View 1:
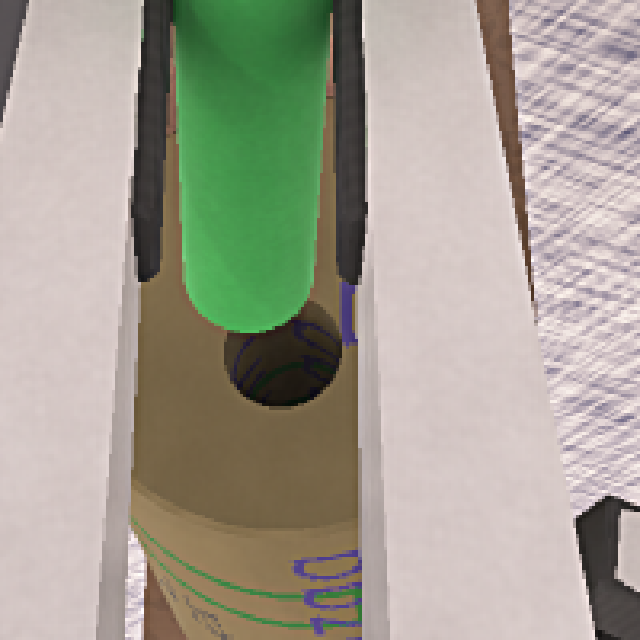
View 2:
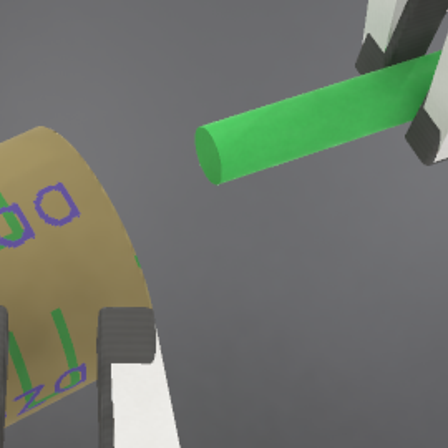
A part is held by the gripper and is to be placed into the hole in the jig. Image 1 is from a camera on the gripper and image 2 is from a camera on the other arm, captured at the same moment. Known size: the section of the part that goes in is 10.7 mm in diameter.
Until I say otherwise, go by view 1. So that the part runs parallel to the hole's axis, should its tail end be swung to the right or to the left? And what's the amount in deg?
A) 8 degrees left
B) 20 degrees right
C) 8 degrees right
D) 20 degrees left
A

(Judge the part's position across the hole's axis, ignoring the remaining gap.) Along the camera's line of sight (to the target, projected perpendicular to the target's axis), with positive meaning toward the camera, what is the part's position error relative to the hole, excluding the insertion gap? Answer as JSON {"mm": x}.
{"mm": 4.0}

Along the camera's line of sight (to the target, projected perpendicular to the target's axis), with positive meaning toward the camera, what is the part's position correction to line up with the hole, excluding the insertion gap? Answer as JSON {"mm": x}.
{"mm": -4.0}

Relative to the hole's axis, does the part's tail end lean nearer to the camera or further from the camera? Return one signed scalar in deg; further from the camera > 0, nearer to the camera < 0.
-3

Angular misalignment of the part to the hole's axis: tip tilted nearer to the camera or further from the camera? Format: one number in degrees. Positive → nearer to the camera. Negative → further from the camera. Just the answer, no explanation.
-3

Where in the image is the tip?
[248, 271]

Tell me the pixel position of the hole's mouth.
[282, 350]

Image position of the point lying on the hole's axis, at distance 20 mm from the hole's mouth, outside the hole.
[254, 248]

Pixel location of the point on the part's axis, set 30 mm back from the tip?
[251, 74]

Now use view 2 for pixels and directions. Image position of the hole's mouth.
[88, 223]

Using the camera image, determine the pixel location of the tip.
[208, 155]

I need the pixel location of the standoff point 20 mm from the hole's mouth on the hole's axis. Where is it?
[186, 177]

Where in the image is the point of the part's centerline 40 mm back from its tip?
[408, 91]

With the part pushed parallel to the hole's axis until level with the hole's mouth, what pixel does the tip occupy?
[89, 211]

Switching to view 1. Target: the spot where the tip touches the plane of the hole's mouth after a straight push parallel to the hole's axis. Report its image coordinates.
[284, 392]

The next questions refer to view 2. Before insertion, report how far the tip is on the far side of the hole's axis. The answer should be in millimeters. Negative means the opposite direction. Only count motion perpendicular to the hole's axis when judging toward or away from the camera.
-3.7
